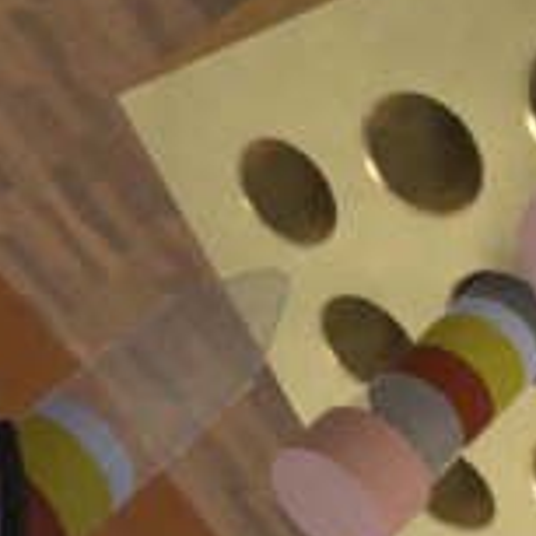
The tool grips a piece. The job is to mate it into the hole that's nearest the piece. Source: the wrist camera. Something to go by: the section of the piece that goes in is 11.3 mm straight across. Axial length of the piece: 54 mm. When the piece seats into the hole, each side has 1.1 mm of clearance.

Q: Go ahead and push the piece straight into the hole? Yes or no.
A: Yes. It's lined up and straight, so slide it straight in.
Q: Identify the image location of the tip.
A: (279, 280)
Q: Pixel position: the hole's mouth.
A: (419, 157)
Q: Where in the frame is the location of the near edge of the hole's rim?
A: (458, 123)
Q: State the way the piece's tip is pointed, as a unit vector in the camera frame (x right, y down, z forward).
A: [0.70, -0.61, 0.36]
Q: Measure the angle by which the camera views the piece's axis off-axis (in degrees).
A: 54°
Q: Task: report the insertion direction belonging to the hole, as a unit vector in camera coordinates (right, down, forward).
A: [0.70, -0.61, 0.36]
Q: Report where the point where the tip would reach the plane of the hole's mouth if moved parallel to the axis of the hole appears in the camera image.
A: (421, 156)
